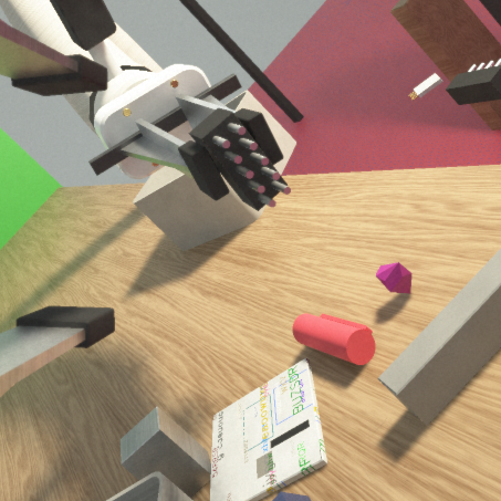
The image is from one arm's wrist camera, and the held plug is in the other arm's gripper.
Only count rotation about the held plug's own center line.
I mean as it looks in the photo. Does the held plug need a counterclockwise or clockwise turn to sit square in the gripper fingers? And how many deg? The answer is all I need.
Clockwise, 10°
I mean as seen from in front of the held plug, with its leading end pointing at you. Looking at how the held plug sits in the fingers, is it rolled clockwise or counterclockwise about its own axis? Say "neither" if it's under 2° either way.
Counterclockwise
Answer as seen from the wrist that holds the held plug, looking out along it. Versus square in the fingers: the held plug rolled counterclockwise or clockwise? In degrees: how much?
Clockwise, 10°
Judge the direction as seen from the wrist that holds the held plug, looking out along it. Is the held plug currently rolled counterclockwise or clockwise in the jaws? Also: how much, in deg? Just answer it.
Clockwise, 10°
